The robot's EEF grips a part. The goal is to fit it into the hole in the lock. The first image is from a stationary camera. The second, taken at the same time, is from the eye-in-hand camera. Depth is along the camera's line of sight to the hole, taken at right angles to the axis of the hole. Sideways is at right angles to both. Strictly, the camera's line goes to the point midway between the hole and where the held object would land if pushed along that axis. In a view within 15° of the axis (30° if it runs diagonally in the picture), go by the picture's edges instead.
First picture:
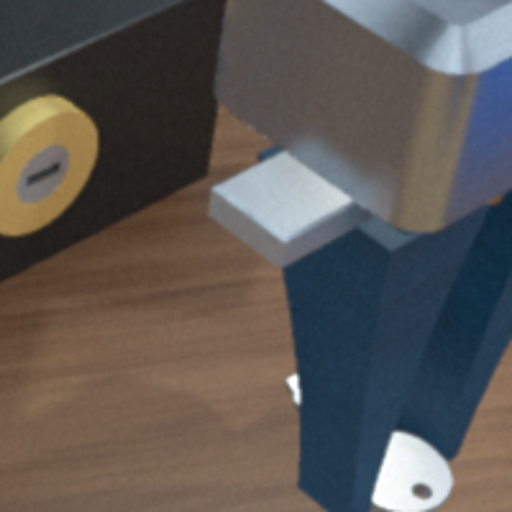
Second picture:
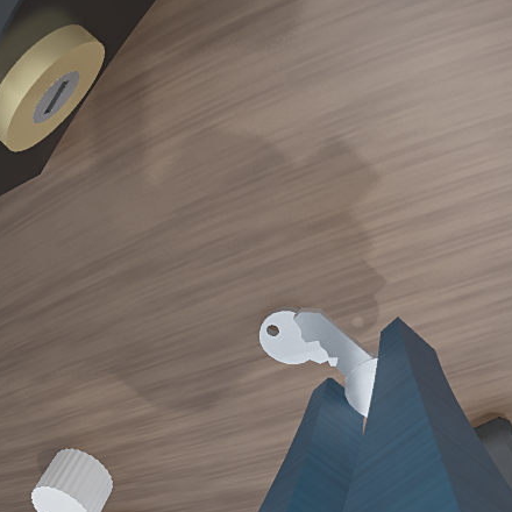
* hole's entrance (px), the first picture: [43, 174]
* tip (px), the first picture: [291, 381]
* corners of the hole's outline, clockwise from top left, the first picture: [26, 177], [60, 161], [59, 171], [25, 187]
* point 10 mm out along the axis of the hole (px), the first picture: [74, 200]
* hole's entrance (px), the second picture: [56, 97]
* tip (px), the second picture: [297, 313]
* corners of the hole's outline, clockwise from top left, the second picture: [62, 81], [69, 79], [50, 112], [43, 114]
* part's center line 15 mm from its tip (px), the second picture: [345, 354]
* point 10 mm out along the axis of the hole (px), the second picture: [86, 124]
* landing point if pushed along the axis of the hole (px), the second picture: [54, 100]
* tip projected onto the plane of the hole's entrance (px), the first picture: [40, 176]
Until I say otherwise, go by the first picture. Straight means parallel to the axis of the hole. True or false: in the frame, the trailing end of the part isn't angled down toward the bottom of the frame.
False
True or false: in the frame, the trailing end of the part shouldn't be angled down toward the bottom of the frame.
True
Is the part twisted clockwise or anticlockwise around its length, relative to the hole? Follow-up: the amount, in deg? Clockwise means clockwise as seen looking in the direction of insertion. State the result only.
1° clockwise
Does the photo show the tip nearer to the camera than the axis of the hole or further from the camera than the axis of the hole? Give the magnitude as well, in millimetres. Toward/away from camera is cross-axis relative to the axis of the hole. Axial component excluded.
0 mm
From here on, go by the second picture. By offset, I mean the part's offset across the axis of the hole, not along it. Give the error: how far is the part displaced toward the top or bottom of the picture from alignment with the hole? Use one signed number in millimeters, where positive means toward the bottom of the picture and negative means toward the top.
+1 mm
